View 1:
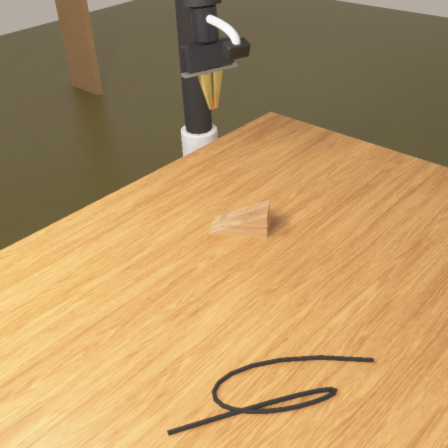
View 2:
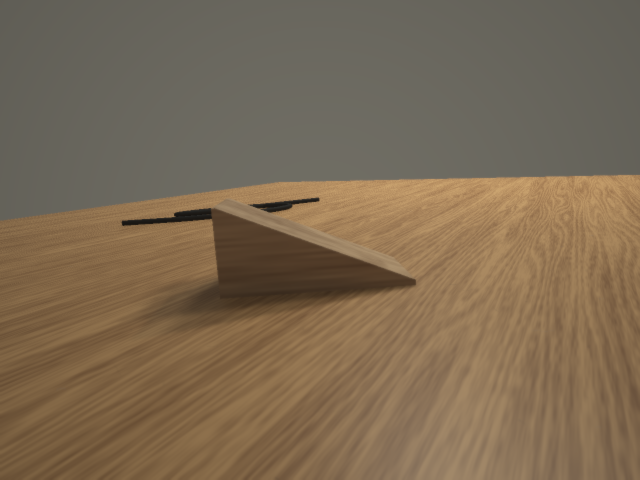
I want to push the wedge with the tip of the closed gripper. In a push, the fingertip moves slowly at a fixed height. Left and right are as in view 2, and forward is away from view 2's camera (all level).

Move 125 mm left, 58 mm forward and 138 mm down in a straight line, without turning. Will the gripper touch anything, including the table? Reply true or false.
false
